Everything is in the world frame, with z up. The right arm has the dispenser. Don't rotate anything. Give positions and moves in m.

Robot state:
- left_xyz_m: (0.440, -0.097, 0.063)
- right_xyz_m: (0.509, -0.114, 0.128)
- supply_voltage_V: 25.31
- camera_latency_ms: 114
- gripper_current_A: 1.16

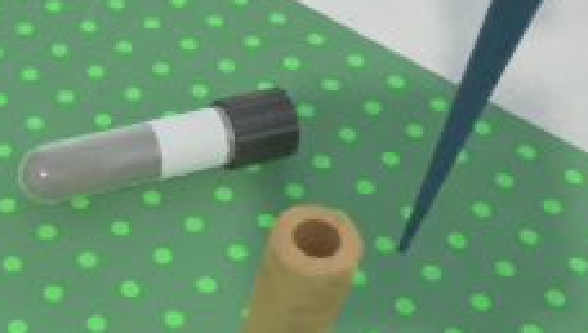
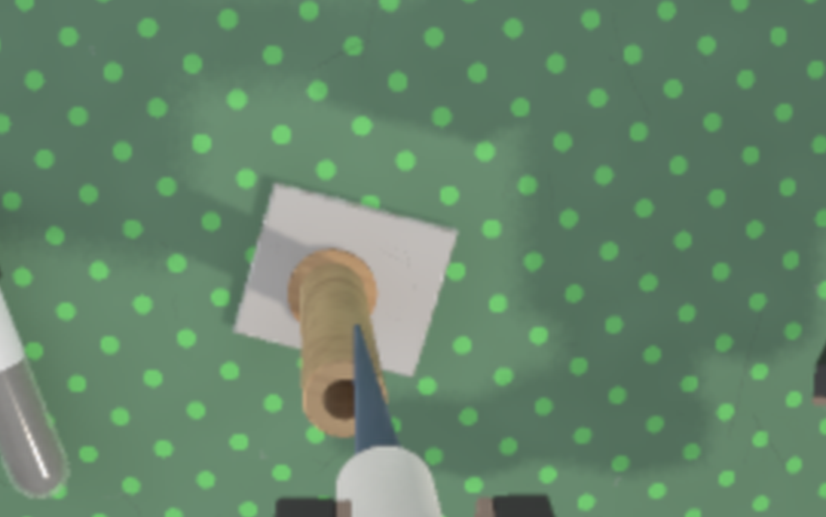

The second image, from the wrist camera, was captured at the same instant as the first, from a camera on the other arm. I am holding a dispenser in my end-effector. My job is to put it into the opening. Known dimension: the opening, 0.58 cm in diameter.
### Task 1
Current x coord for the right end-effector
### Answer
0.509 m
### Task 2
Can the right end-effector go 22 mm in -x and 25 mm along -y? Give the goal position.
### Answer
(0.487, -0.139, 0.128)
